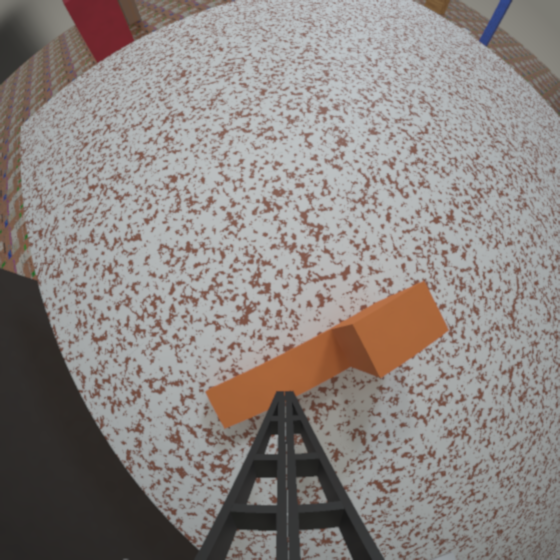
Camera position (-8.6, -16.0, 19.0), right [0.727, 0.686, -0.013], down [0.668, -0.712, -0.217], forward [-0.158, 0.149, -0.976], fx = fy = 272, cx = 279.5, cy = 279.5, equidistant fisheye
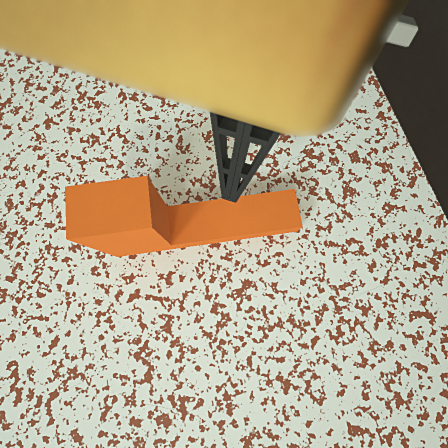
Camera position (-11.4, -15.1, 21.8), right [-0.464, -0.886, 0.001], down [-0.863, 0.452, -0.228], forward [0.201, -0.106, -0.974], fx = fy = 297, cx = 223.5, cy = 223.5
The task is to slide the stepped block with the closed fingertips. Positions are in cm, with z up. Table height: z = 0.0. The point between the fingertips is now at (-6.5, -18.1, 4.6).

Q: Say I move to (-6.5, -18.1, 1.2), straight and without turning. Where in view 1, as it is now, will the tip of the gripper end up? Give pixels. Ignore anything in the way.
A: (284, 385)

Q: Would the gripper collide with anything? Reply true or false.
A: true

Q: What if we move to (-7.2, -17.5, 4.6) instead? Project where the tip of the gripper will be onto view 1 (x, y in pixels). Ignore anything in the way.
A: (284, 378)

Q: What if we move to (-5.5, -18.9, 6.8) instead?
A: (290, 430)

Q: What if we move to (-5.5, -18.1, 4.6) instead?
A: (298, 407)
